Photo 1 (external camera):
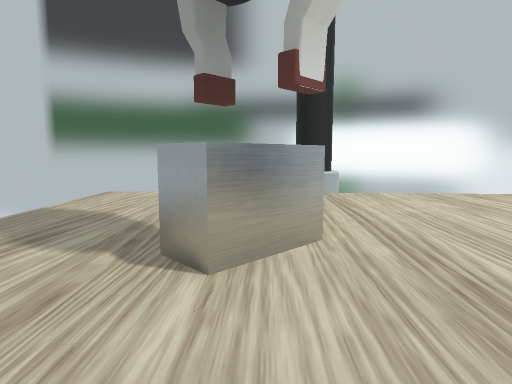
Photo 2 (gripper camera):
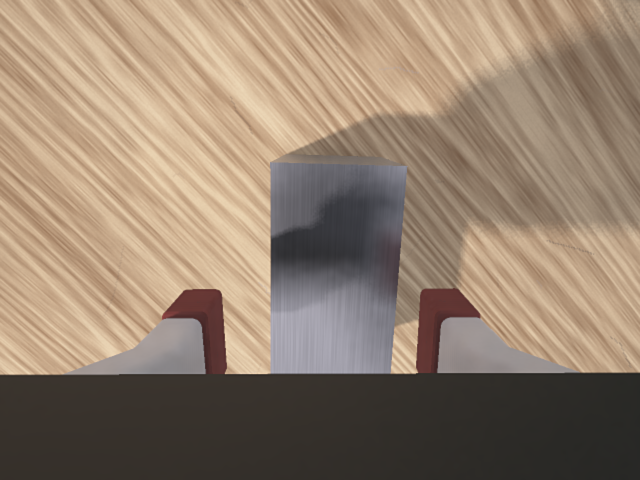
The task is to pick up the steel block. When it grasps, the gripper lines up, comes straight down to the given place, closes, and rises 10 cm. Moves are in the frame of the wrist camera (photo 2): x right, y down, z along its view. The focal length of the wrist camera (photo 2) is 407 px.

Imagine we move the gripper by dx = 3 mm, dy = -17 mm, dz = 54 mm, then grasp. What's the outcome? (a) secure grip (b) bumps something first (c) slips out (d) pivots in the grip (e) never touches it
a

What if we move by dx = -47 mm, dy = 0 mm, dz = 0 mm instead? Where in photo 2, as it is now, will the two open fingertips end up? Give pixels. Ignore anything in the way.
(46, 330) and (239, 330)

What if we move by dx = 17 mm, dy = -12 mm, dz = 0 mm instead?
(287, 285) and (480, 284)
